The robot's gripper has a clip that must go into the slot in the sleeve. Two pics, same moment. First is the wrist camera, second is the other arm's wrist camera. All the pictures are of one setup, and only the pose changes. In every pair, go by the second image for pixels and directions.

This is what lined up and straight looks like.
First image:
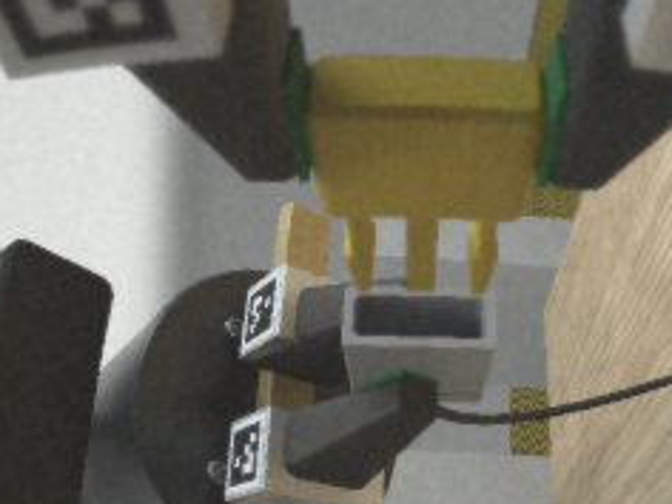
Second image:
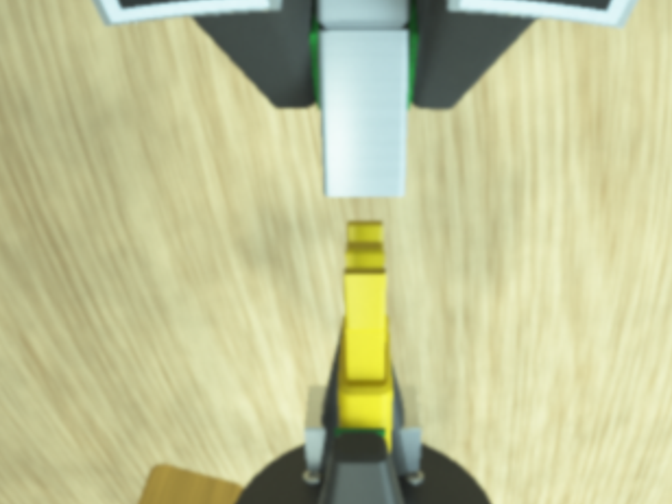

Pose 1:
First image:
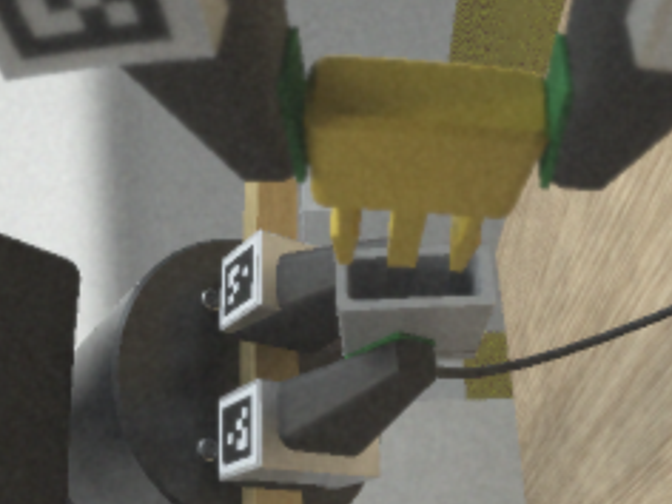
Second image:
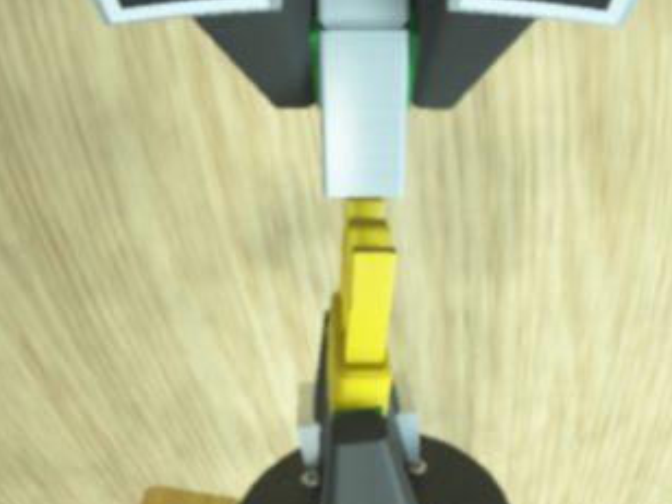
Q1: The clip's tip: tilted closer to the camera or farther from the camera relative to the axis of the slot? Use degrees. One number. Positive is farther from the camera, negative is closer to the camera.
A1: -2
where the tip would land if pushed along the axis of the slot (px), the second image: x=368, y=169
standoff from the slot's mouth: 8.7 mm
